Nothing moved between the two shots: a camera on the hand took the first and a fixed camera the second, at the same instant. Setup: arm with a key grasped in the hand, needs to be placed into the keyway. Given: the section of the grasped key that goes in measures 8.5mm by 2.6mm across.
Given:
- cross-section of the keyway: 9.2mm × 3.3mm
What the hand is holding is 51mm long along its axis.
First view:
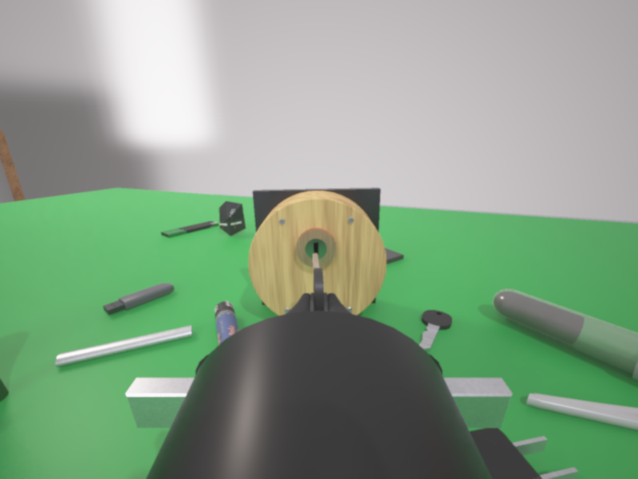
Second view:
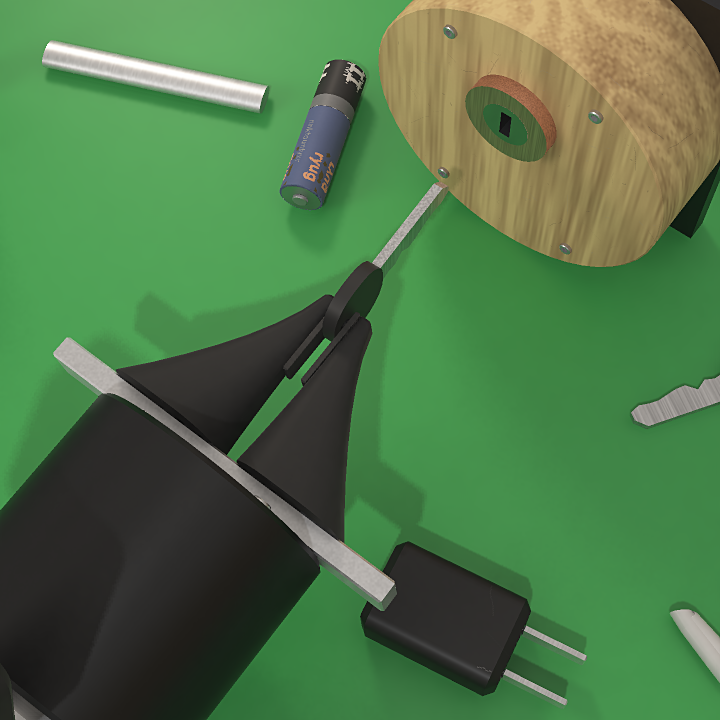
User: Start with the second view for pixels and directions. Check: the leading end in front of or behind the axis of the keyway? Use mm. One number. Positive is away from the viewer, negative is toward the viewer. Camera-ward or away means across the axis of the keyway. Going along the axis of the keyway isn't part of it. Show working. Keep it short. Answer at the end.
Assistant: The second view: leading end at (444, 186), keyway at (505, 124)
The first view: leading end at (315, 258), keyway at (316, 249)
Let g be the gap along the axis, d the offset away from the second view's camera, and s the offset to the right in the second view
s ≈ -1.6 mm
In the second view it looks 21.9 mm out along the axis: 0.86 g + 0.5 d = 21.9
In the first view it looks 5.5 mm out along the axis: 0.34 g + 0.9 d + 0.27 s = 5.5
Solving: g = 27.7 mm, d = -3.9 mm
Answer: -3.9

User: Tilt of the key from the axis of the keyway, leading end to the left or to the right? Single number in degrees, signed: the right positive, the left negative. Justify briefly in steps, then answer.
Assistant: Leading end at (444, 186)
50 mm back along its center line: (331, 330)
If it were straight, that would be at (323, 325)
The difference has a component of 9.6 px to the right
At about 4.08 px/mm, that's 9.6 / 4.08 = 2.4 mm
Its back end leans asin(2.4 / 50) = 3° that way, so its leading end points to the left
Answer: -3

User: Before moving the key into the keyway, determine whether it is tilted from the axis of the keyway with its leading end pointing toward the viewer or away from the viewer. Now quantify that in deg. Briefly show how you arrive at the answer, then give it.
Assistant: If it were straight, the key would be seen about 63° from end-on
It's seen about 63° from end-on
Its back end leans 63 - 63 = 0°
Answer: 0 degrees
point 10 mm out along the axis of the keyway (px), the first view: (315, 254)
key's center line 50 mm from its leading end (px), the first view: (319, 303)
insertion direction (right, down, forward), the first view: [0.00, -0.31, 0.95]
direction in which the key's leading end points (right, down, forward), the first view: [-0.05, -0.30, 0.95]
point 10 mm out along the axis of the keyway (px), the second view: (483, 149)
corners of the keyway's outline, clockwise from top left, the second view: (501, 111), (511, 117), (509, 137), (499, 131)
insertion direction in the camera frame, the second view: [0.61, -0.73, 0.31]
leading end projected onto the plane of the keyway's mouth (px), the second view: (505, 115)
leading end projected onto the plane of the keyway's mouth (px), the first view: (315, 243)

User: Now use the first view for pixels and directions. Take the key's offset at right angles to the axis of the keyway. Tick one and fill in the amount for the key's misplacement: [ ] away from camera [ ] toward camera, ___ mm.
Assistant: Toward camera, 4.0 mm

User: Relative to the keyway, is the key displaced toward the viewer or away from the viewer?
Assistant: Toward the viewer

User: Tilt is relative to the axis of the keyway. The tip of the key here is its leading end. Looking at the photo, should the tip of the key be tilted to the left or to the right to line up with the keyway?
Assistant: To the right.

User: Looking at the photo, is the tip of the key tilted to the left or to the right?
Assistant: To the left.
